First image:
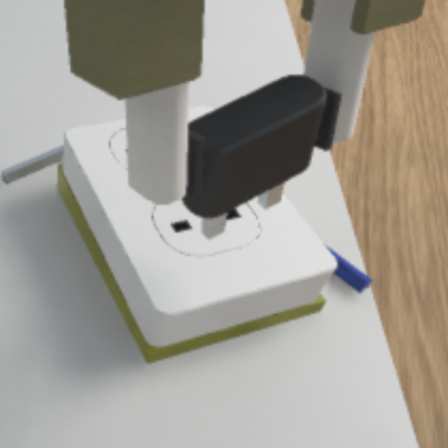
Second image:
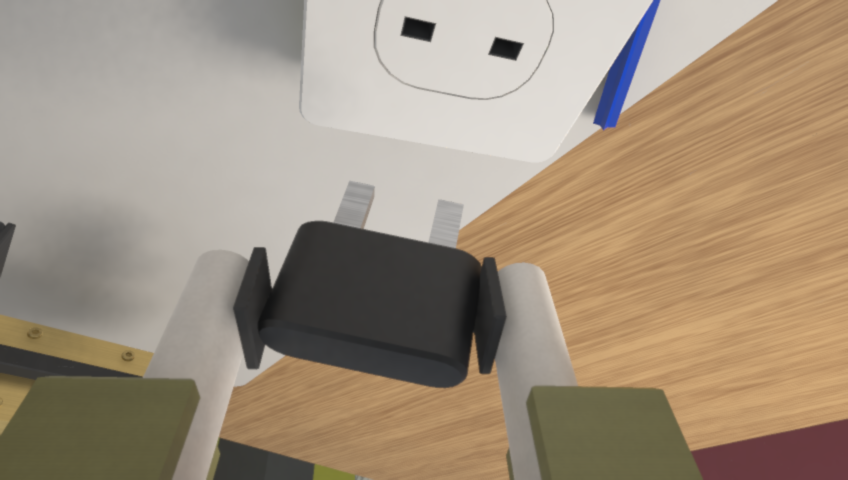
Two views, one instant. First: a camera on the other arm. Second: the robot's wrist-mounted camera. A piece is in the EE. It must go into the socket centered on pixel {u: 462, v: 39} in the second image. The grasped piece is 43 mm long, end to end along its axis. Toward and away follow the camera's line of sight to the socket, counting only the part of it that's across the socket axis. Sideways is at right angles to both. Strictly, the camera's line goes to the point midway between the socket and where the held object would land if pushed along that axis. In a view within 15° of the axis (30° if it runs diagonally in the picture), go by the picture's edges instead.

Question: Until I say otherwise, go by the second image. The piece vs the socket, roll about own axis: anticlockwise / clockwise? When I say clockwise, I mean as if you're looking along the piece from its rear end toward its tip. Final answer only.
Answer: anticlockwise
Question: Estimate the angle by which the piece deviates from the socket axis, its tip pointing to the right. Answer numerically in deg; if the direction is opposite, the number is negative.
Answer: 10.9
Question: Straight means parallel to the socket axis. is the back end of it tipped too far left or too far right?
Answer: left
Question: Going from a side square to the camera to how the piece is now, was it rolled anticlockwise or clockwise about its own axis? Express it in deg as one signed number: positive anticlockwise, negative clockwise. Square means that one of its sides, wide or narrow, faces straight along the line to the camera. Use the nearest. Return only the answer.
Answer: 6.7
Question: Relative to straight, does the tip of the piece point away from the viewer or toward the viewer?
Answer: away
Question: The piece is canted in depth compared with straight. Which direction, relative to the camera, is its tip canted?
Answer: Away from the camera
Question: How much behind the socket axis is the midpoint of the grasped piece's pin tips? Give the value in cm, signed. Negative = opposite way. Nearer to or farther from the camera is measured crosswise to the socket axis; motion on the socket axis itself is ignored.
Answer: 2.3
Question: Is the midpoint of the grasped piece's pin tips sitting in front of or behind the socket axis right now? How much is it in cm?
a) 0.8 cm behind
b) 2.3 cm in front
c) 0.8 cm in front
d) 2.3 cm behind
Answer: d
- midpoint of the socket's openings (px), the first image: (206, 220)
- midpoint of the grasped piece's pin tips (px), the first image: (241, 217)
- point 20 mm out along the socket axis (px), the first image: (218, 182)
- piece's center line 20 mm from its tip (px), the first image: (246, 173)
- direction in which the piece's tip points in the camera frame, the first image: [0.12, 0.58, 0.80]
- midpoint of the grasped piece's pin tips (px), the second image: (406, 196)
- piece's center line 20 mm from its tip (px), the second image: (387, 262)
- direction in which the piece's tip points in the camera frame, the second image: [0.18, -0.78, 0.60]
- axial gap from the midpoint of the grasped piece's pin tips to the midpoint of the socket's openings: 2.9 cm
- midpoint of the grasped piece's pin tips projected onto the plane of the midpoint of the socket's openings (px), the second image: (408, 114)
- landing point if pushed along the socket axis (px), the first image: (219, 274)
